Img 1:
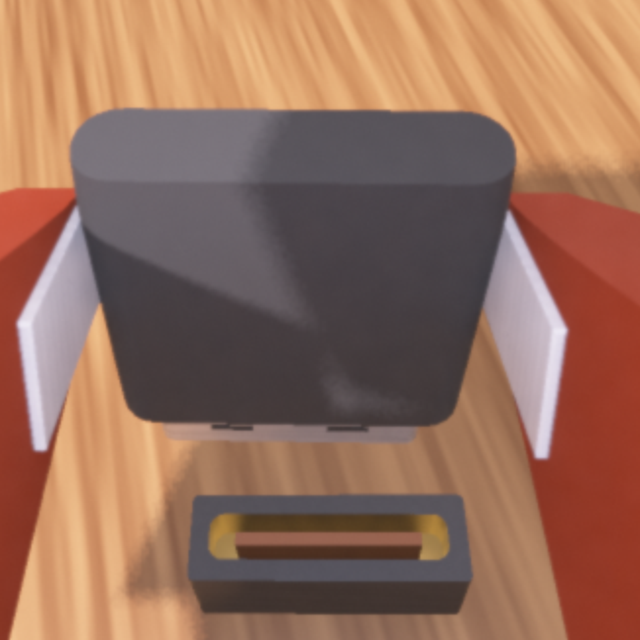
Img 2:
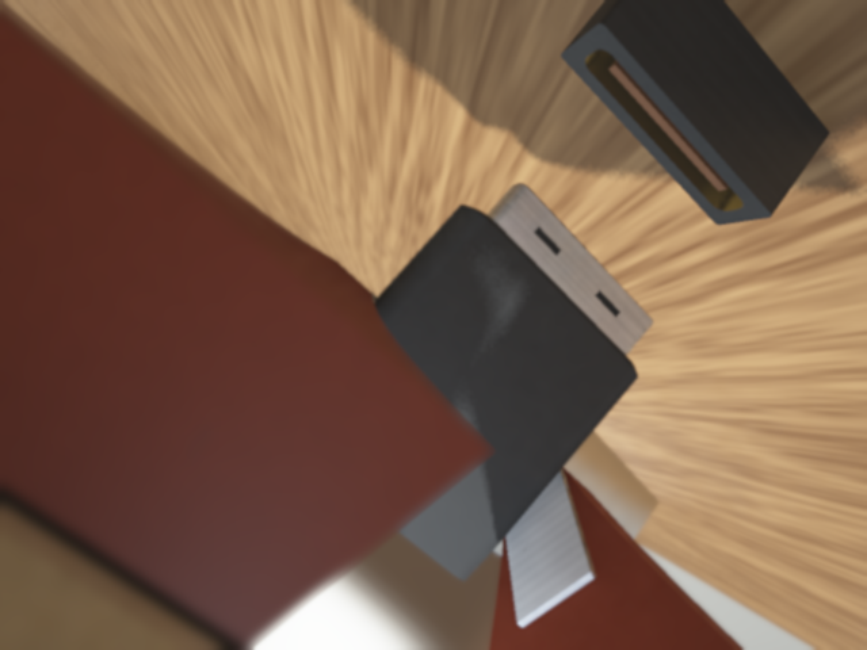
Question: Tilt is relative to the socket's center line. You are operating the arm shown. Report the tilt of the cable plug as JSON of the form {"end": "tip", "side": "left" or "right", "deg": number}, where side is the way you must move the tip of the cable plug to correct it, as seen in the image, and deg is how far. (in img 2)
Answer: {"end": "tip", "side": "left", "deg": 4}

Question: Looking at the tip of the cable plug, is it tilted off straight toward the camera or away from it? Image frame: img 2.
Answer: Toward

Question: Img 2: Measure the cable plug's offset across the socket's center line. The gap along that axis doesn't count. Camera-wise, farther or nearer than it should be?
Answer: Farther

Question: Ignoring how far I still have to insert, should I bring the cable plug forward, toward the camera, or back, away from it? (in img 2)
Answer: I should bring it forward.
